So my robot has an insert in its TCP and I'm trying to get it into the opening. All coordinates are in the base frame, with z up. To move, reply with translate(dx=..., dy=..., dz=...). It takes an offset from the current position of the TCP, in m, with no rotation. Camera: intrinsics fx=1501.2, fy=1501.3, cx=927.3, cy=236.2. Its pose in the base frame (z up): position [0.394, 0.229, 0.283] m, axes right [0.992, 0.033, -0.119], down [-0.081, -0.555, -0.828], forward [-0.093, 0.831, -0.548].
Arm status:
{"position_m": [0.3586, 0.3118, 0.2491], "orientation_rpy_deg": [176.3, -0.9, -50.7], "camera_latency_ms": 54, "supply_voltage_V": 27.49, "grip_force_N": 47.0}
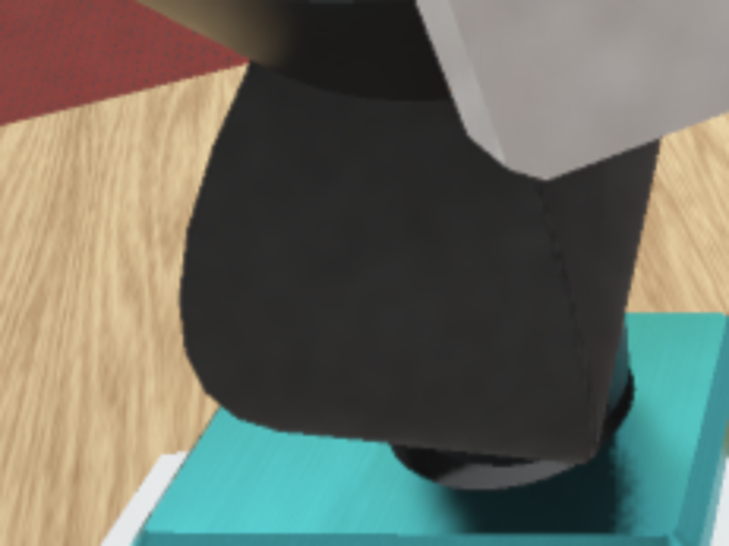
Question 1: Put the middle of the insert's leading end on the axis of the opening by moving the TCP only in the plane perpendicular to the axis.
translate(dx=-0.0006, dy=-0.0005, dz=0.0000)
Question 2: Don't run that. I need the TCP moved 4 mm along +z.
translate(dx=0.0000, dy=0.0000, dz=0.0040)
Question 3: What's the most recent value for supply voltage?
27.49 V
